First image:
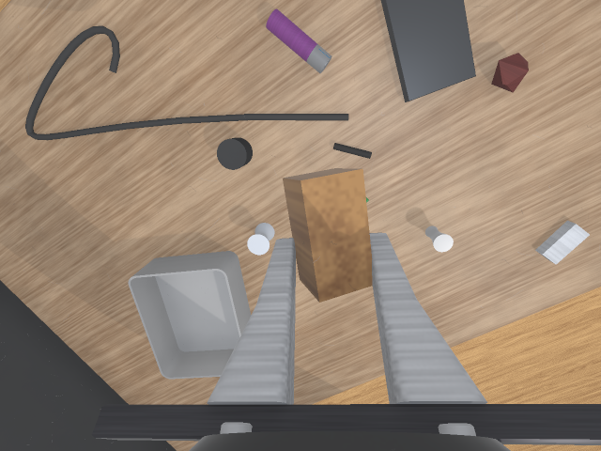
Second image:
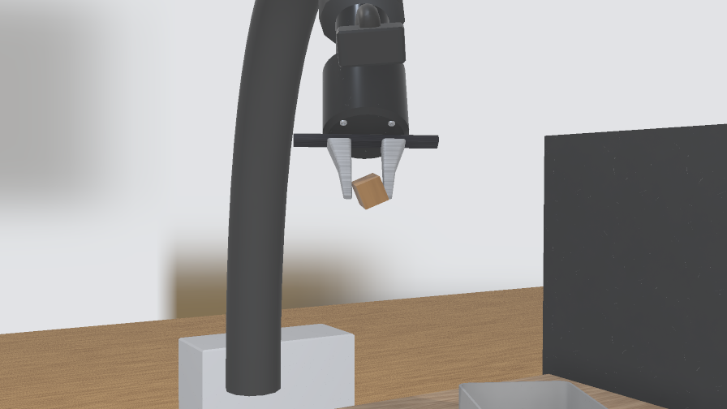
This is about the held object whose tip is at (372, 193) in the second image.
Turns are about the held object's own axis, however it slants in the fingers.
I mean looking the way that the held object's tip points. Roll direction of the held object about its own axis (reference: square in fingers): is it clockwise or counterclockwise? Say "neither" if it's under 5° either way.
Clockwise
